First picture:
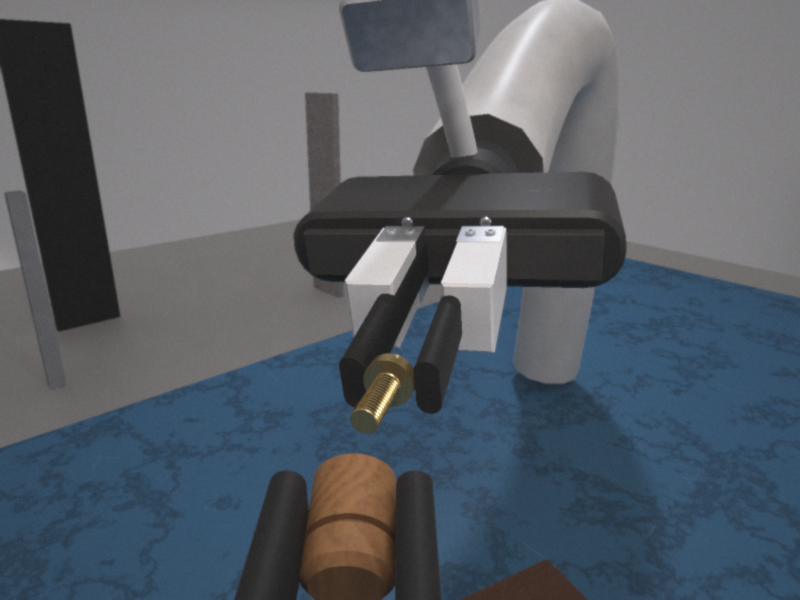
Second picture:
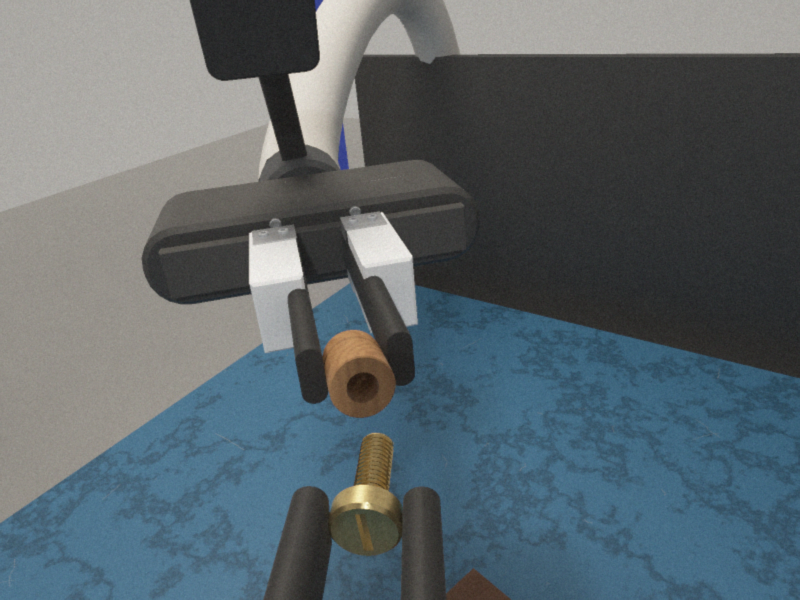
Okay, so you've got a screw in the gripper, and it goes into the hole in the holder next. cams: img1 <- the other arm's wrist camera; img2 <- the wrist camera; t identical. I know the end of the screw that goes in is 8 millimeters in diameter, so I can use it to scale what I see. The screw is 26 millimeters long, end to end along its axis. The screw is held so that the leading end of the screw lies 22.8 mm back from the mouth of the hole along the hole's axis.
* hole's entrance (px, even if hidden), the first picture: (355,480)
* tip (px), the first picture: (363,421)
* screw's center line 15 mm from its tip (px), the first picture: (382,393)
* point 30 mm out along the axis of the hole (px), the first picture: (362,389)
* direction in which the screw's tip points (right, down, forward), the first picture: [-0.29, 0.36, -0.89]
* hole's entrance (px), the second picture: (362,387)
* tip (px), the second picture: (377,444)
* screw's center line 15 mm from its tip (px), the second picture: (370,492)
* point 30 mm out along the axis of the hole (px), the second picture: (382,440)
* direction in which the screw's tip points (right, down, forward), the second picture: [0.07, -0.47, 0.88]
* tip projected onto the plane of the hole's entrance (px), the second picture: (363,404)
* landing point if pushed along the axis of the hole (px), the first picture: (358,495)

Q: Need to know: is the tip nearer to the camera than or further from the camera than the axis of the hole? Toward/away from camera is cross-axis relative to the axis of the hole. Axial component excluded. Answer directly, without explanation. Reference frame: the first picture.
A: further

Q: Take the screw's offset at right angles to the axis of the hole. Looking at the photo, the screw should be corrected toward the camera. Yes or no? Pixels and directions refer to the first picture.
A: Yes

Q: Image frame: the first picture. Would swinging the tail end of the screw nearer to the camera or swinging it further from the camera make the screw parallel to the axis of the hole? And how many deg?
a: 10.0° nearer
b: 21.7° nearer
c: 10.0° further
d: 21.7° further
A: a

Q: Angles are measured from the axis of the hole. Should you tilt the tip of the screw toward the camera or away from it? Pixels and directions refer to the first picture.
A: away

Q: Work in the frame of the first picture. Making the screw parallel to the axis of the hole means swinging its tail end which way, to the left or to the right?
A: left

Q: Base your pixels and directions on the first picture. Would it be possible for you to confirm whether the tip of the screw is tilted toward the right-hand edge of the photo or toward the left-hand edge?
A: It is tilted toward the left-hand edge.
